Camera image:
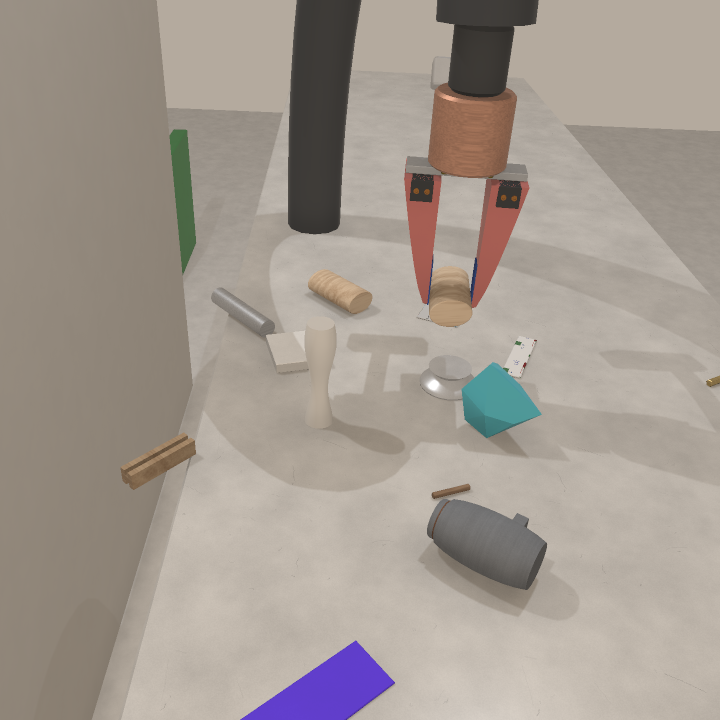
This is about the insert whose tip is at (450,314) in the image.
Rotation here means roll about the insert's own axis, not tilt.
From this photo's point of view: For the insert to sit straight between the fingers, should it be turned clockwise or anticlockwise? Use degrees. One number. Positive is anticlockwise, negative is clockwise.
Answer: -8.6
